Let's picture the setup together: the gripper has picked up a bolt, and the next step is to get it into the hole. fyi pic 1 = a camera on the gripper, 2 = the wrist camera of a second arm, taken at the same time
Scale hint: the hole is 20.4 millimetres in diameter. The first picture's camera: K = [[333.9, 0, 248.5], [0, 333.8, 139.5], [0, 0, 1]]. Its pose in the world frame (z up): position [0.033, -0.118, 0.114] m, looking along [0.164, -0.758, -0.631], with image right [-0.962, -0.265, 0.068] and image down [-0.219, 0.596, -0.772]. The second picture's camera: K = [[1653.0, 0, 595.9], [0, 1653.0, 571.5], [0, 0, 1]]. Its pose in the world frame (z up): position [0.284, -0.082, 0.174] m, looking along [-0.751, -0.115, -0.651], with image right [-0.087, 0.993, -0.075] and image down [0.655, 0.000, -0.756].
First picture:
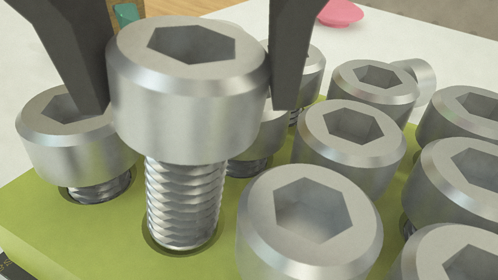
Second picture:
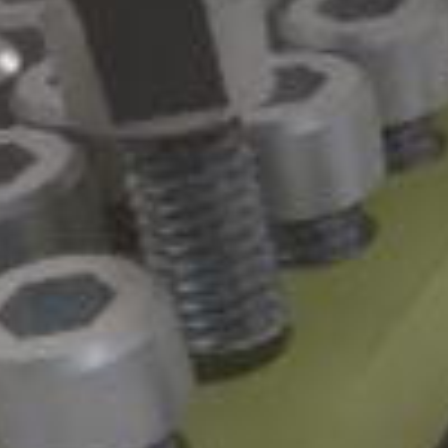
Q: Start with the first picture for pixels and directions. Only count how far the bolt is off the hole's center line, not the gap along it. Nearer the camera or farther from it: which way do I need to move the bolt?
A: Farther from it.
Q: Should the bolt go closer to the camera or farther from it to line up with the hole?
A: Farther
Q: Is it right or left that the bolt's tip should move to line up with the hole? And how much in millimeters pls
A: 0 mm
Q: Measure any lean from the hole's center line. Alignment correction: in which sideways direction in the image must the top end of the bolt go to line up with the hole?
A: Left
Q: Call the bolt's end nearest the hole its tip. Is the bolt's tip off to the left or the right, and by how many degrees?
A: The left, 5°
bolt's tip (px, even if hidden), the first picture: (182, 222)
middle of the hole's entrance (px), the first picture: (184, 220)
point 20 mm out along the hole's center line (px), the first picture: (179, 173)
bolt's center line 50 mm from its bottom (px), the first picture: (192, 65)
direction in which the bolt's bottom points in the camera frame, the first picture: [-0.16, 0.76, 0.62]
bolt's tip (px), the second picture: (229, 327)
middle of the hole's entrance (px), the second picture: (218, 342)
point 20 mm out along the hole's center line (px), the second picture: (189, 232)
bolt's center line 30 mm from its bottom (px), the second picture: (185, 150)
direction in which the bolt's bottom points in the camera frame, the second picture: [0.09, 0.81, 0.58]
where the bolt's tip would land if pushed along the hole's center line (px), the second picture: (232, 339)
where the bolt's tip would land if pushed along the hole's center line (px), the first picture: (183, 226)
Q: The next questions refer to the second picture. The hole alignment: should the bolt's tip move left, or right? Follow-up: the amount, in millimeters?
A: left, 2 mm
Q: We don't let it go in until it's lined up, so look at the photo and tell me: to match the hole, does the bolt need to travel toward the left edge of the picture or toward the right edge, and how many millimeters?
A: Toward the left edge, 2 mm
